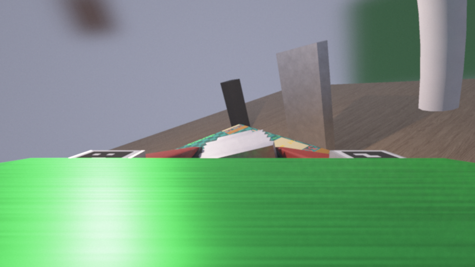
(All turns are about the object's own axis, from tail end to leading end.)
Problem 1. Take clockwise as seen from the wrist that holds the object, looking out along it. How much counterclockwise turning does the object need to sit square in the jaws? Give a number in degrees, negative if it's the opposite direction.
-13.5

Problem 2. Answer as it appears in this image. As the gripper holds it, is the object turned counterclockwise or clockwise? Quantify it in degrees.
Counterclockwise, 13.5 deg

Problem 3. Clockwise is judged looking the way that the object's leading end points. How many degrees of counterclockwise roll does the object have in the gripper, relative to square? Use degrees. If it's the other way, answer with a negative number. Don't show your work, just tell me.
13.5

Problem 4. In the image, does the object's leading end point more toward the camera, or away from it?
Away

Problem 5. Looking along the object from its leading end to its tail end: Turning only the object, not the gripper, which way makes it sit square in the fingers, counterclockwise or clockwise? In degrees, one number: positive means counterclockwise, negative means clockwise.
13.5
